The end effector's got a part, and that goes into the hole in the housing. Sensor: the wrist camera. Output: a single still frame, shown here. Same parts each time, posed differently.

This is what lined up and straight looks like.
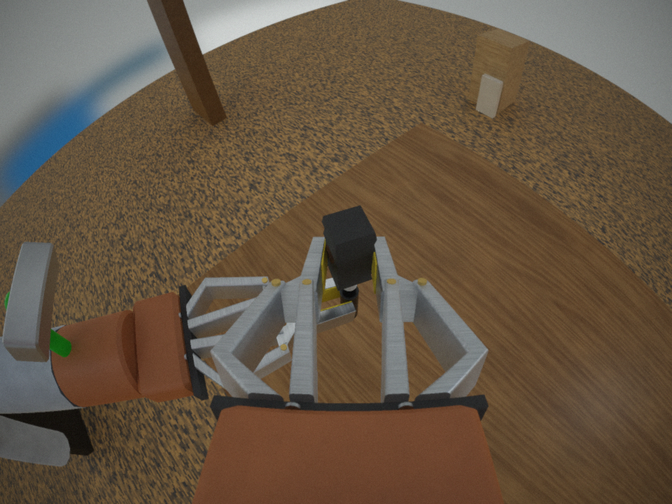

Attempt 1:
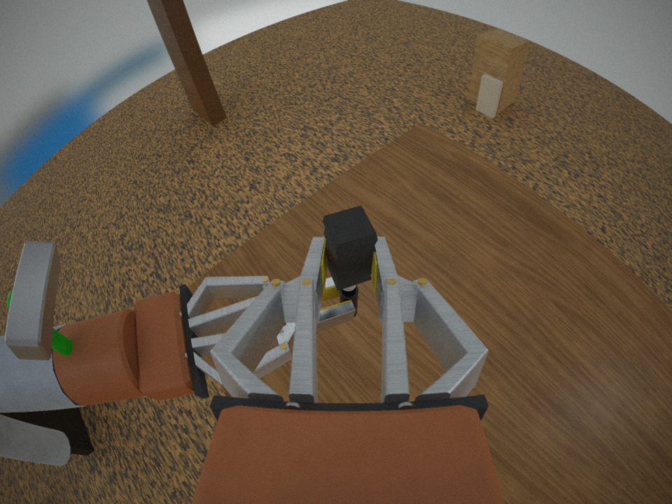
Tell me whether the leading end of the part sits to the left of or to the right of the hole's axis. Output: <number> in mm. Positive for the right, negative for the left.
-0.4
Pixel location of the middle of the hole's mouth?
(348, 289)

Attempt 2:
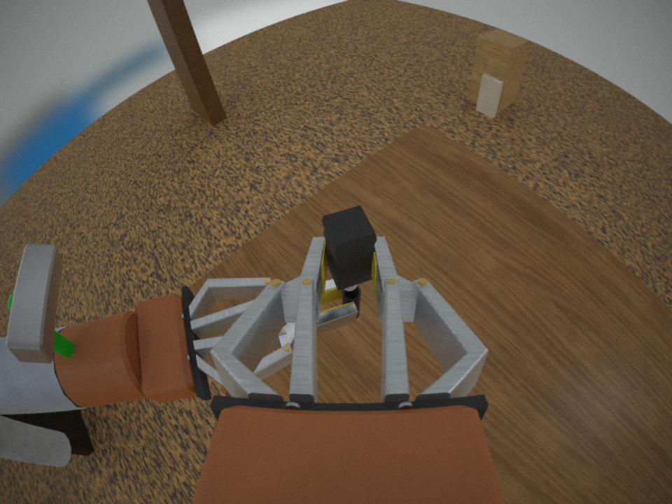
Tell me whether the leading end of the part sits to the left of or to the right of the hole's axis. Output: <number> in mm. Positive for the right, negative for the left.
-1.6
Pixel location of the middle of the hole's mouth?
(351, 291)

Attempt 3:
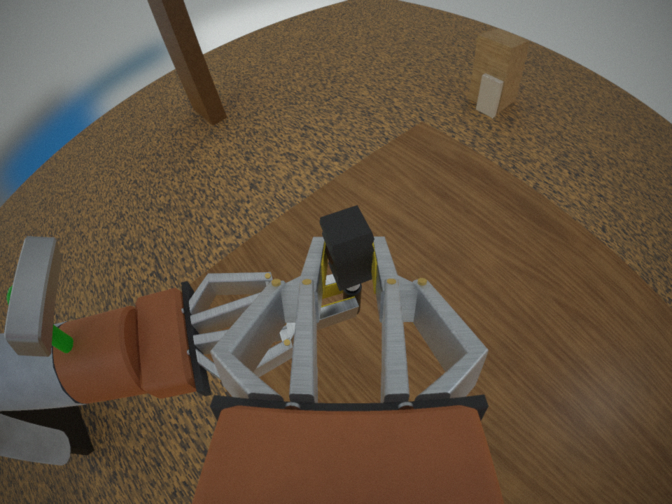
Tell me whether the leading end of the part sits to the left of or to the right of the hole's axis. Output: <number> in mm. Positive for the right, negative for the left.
0.0
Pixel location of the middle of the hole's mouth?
(352, 286)

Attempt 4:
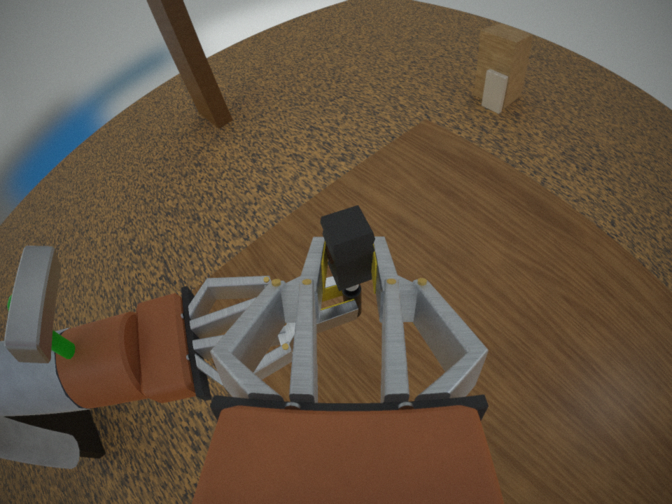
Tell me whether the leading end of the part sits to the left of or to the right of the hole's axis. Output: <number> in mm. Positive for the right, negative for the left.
0.0
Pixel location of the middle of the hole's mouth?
(351, 288)

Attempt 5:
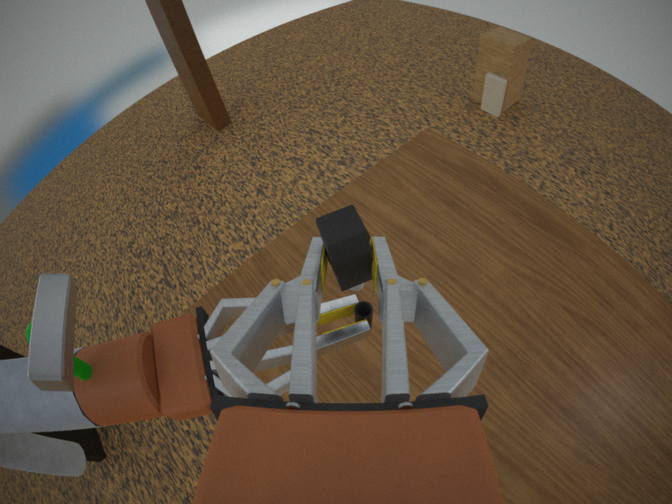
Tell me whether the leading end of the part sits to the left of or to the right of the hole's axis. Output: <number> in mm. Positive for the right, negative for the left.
-5.5
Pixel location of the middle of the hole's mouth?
(363, 309)

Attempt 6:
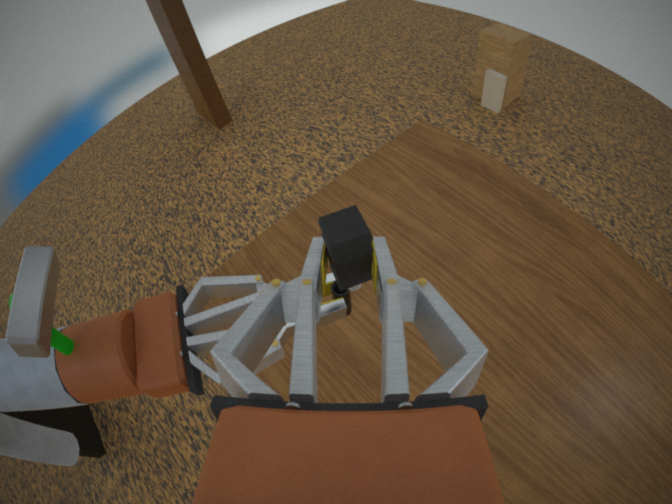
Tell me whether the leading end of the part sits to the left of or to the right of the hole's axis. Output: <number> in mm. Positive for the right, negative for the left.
10.1
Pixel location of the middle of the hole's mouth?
(340, 287)

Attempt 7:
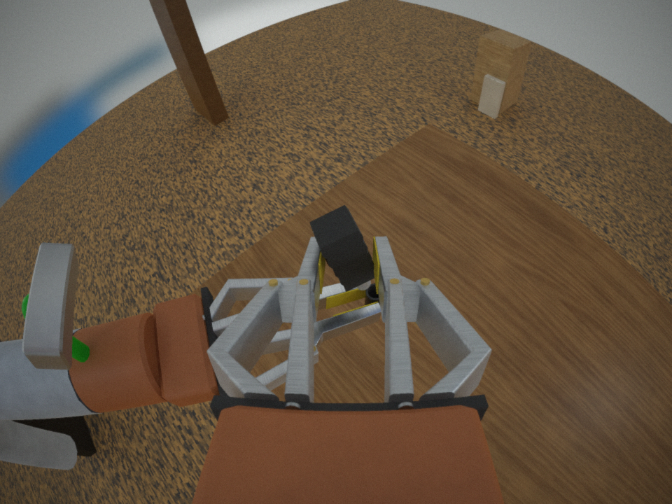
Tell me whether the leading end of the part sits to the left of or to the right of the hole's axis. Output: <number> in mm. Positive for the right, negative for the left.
-9.6
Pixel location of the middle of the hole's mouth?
(375, 291)
